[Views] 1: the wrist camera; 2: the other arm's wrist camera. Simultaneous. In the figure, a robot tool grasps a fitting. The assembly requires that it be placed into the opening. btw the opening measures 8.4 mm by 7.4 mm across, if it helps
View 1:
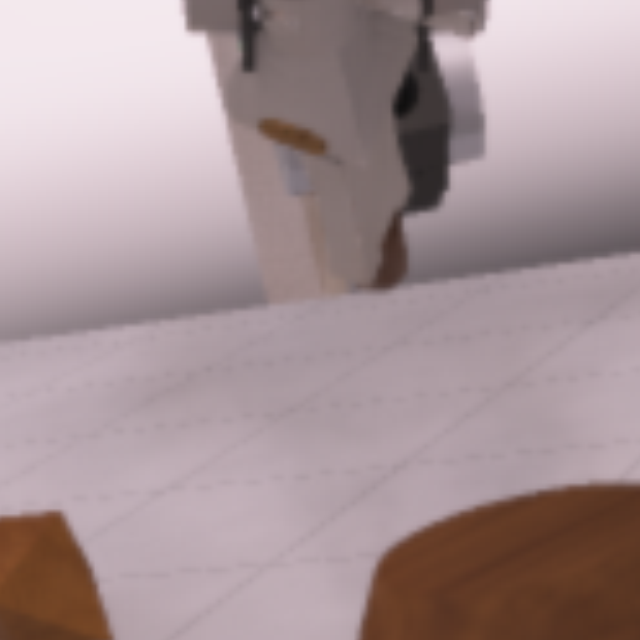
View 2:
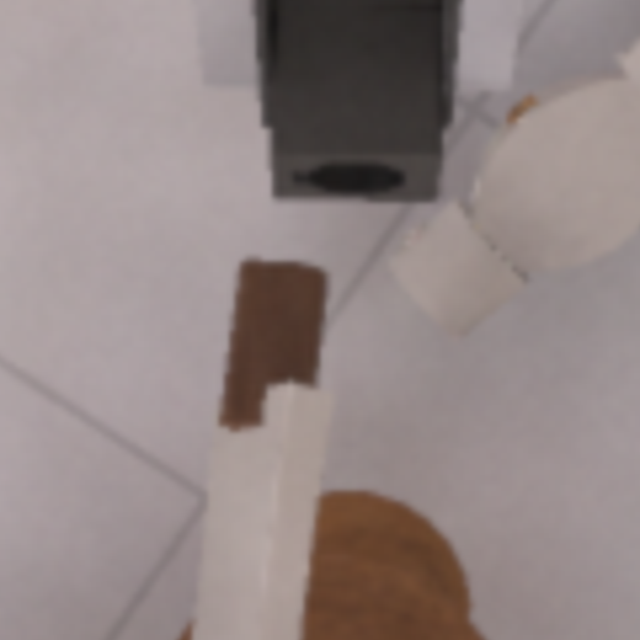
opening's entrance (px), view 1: (384, 90)
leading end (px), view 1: (377, 263)
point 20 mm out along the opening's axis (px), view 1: (389, 4)
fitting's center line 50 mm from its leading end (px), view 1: (335, 69)
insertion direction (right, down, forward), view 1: [-0.03, 0.45, 0.89]
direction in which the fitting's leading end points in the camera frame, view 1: [0.06, 0.41, 0.91]
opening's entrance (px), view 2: (355, 178)
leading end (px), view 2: (289, 271)
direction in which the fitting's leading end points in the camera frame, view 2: [0.10, -0.93, 0.36]
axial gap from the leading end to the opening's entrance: 1 mm
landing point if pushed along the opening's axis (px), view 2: (290, 257)
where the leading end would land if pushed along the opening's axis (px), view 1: (377, 267)

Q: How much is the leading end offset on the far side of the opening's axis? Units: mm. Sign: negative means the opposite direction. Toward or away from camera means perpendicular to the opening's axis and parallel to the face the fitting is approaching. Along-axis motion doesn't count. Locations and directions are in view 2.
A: 20

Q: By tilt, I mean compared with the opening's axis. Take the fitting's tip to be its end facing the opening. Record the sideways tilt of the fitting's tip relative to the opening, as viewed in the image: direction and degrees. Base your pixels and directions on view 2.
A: Right, 5°

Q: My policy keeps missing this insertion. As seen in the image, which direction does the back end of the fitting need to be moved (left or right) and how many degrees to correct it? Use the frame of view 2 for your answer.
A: Right, 5 degrees

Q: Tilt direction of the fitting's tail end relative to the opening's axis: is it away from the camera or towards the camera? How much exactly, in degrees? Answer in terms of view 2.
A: away, 1 deg

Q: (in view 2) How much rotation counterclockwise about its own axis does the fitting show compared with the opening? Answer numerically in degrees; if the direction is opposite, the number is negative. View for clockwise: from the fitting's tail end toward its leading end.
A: -34
